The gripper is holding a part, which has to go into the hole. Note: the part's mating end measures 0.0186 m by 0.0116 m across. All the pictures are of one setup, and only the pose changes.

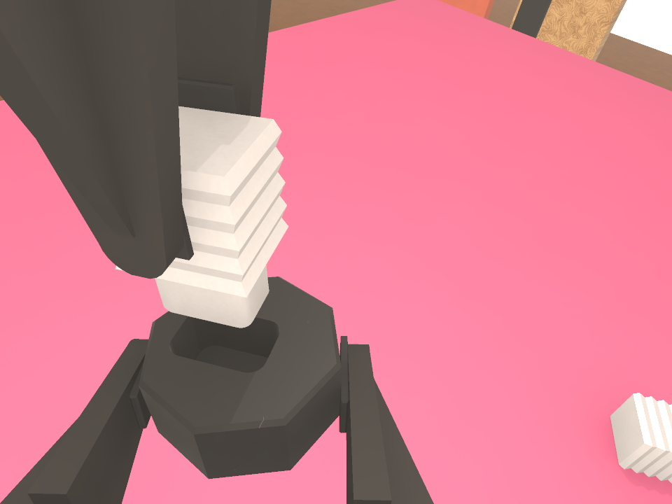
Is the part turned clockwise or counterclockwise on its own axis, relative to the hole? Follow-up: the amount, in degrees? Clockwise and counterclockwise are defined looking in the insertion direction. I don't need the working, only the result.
0 degrees
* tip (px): (217, 299)
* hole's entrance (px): (225, 337)
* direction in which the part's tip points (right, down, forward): [0.00, 0.76, 0.65]

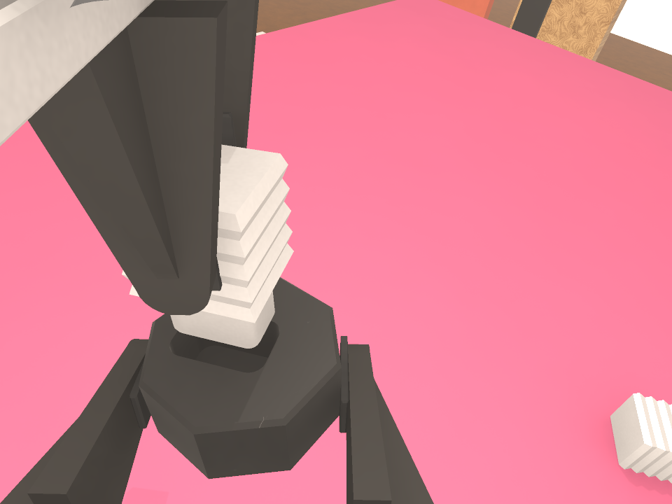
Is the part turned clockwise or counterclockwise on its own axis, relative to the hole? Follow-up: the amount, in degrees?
0 degrees
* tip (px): (225, 320)
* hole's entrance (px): (225, 337)
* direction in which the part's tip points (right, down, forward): [0.00, 0.76, 0.65]
